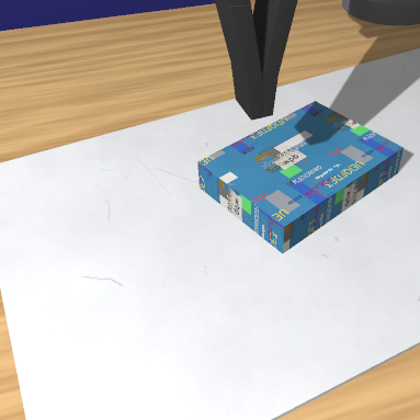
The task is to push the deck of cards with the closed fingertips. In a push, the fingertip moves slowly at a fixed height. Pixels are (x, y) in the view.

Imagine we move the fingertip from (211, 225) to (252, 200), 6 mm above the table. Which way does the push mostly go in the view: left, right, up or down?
right

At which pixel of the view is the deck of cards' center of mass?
(300, 167)

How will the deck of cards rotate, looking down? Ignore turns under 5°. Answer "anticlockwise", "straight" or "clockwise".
straight
